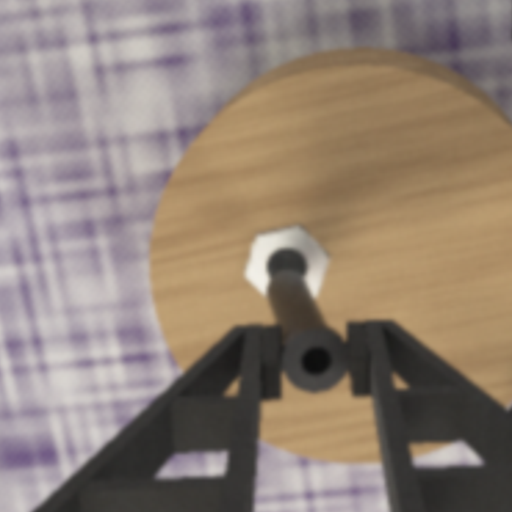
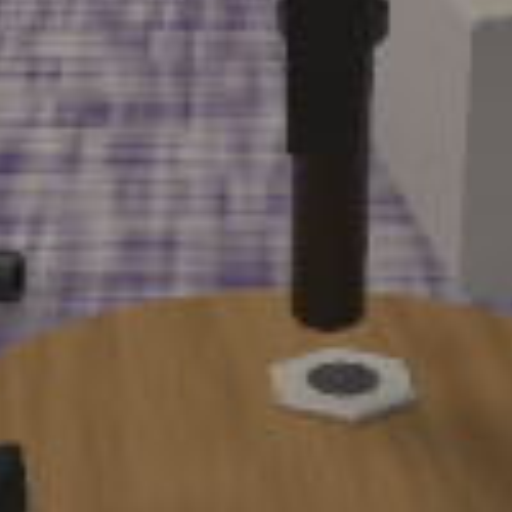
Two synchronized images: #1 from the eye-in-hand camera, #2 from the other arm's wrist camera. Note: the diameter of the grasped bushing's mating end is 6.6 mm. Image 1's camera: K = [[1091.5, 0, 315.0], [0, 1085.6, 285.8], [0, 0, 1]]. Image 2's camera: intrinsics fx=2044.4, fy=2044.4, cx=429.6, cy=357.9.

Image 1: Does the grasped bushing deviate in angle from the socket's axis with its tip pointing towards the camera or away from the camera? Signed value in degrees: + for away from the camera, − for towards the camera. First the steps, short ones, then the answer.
Tip at [287, 290]
20 mm back along its center line: [305, 335]
If it were straight, that would be at [275, 337]
The difference has a component of 8.1 px towards the camera
At about 6.88 px/mm, that's 8.1 / 6.88 = 1.2 mm
Its rear end leans asin(1.2 / 20) = 3° that way, so its tip points away from the camera
Final answer: 3
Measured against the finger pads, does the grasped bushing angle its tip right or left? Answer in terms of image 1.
Left
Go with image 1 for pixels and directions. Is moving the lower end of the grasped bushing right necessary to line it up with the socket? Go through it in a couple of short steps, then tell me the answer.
Tip at [287, 290], socket at [286, 267]
Gap along the axis ≈ 6.9 mm
Pushed straight in, it lands at [290, 276]
Its miss has a component of 5.9 px right
Scale that way ≈ 6.33 px/mm
Offset = 5.9 / 6.33 = 0.9 mm
Final answer: No
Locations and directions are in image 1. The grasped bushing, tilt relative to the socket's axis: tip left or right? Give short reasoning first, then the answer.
Tip at [287, 290]
20 mm back along its center line: [305, 335]
If it were straight, that would be at [275, 337]
The difference has a component of 28.8 px right
At about 7.41 px/mm, that's 28.8 / 7.41 = 3.9 mm
Its rear end leans asin(3.9 / 20) = 11° that way, so its tip points left
Final answer: Left
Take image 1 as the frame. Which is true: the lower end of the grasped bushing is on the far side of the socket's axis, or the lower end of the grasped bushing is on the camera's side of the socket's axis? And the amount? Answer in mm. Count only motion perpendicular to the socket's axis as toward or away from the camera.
Far side, 1.3 mm
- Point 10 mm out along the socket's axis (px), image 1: [281, 287]
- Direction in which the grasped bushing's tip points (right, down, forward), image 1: [-0.15, -0.30, 0.94]
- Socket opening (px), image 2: [343, 378]
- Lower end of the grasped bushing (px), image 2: [327, 309]
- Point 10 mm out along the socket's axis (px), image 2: [346, 275]
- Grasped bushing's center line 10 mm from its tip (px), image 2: [329, 213]
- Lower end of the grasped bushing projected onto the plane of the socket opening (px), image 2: [326, 380]
